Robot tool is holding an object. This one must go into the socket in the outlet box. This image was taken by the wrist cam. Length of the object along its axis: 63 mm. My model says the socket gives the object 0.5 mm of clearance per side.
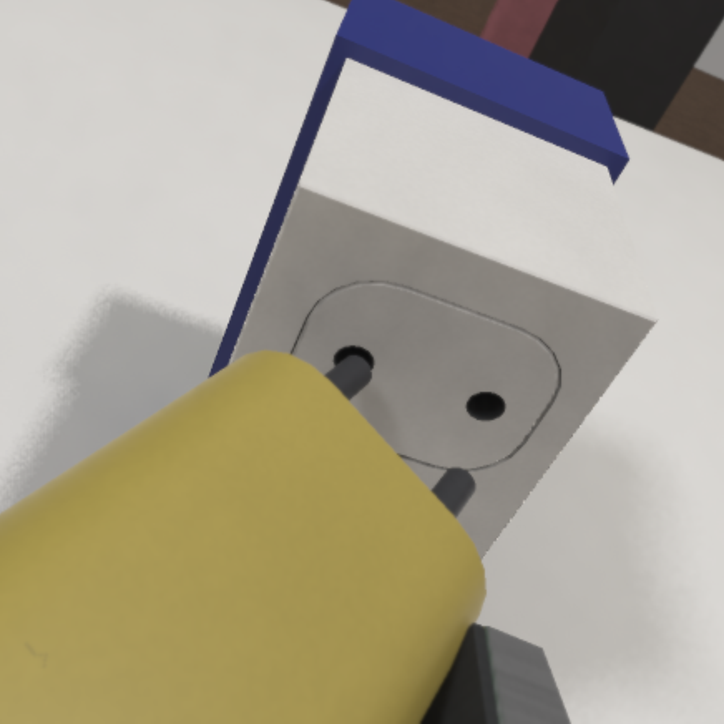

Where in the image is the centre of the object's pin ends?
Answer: x=409, y=424
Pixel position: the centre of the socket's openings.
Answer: x=421, y=384
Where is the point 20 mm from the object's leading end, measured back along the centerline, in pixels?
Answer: x=320, y=518
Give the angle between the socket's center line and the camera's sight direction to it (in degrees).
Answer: 43°
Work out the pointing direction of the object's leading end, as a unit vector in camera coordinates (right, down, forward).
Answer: [0.43, -0.28, 0.86]
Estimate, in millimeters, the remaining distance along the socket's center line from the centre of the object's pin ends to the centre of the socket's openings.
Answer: 6.1 mm
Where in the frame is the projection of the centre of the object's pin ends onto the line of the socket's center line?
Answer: x=418, y=417
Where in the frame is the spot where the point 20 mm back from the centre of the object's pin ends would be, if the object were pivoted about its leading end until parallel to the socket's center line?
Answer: x=398, y=563
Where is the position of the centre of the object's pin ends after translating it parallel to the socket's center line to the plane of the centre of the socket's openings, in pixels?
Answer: x=412, y=390
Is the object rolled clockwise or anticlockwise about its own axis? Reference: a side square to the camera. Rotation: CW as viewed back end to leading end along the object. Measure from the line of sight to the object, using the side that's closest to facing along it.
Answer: Clockwise
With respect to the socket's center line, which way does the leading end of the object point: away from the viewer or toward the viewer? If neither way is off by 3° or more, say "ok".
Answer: Away
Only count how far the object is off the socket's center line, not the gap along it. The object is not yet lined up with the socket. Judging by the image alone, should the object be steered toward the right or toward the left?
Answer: Toward the right
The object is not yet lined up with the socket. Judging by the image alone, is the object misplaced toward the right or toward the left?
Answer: Toward the left
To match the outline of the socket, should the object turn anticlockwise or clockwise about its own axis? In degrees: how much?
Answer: Anticlockwise, 13°
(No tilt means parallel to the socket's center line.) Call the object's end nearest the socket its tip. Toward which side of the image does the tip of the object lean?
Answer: Right
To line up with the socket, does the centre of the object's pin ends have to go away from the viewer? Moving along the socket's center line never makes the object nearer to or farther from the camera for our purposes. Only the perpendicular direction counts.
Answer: No
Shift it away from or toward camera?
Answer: Toward
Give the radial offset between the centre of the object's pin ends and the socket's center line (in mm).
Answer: 1.6 mm
